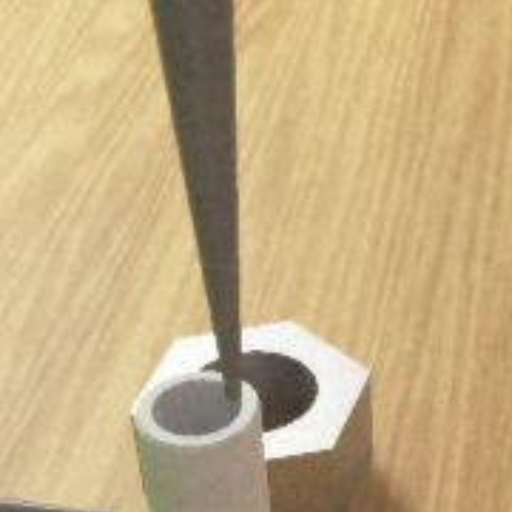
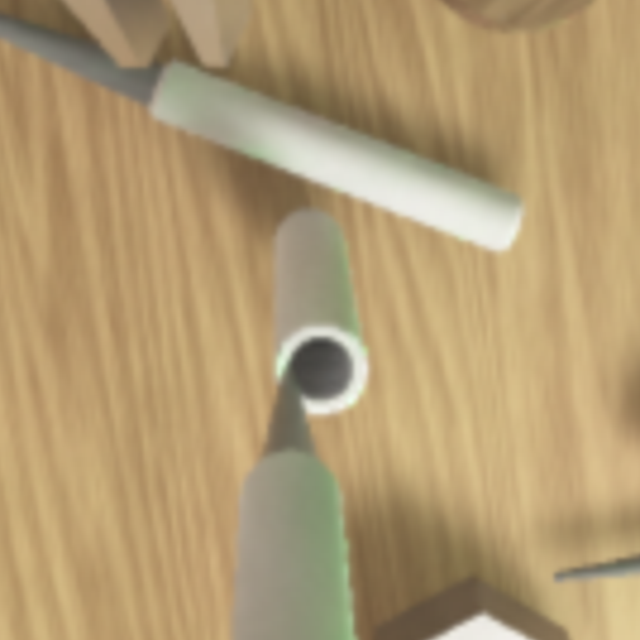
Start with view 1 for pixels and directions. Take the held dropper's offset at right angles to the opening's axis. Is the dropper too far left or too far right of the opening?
right
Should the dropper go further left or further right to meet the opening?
left
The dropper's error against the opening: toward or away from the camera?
Toward
